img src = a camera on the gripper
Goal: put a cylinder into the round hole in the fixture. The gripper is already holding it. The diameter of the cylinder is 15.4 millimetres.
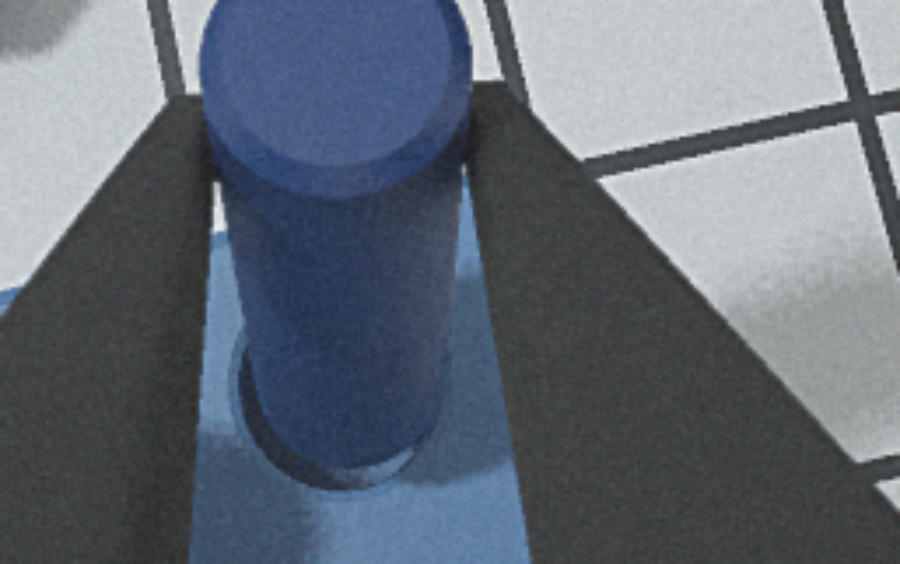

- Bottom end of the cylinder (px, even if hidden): [350, 374]
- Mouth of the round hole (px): [340, 383]
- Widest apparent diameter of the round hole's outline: 215 px
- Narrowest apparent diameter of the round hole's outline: 204 px
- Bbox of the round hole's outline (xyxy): [238, 278, 443, 491]
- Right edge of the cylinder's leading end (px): [428, 373]
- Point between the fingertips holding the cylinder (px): [338, 125]
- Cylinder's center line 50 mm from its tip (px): [341, 192]
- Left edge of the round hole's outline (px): [238, 383]
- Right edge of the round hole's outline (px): [443, 383]
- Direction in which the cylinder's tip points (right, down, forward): [0.02, 0.49, 0.87]
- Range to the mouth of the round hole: 23.3 cm
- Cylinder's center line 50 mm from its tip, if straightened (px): [362, 343]
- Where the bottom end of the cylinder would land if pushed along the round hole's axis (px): [347, 381]
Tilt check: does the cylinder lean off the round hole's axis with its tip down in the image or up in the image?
Down
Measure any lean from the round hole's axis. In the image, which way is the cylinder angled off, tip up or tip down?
Tip down
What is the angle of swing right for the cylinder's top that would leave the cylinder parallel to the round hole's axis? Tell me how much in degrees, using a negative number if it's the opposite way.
1.5
